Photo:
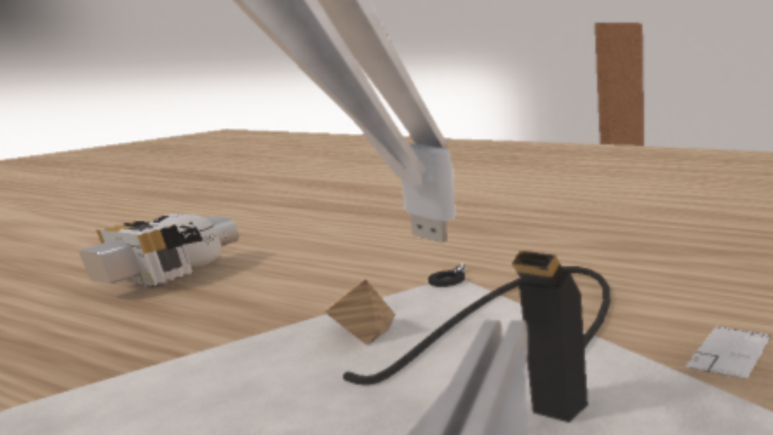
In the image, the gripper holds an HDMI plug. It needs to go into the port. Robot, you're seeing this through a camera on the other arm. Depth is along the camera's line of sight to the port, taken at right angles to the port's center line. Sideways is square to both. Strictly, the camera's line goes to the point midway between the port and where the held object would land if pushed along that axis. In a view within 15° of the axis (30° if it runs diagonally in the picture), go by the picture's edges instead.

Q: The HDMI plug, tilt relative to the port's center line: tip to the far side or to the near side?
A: near side
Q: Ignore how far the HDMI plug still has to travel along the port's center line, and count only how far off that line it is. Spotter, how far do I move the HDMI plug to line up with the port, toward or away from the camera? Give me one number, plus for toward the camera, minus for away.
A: +17.6 mm
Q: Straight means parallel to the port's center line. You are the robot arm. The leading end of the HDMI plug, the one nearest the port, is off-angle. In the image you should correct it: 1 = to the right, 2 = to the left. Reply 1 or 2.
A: 1
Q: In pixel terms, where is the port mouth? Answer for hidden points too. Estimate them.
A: (533, 259)
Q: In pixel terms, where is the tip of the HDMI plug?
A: (431, 238)
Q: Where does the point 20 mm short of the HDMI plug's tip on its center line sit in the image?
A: (427, 184)
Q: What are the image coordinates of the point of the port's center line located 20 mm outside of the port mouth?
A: (511, 223)
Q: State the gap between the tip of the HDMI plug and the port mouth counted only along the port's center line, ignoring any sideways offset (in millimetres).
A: 19.9
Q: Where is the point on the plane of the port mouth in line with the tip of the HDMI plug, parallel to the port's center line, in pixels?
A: (457, 272)
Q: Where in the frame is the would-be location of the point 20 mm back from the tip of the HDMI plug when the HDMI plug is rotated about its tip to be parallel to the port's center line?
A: (401, 199)
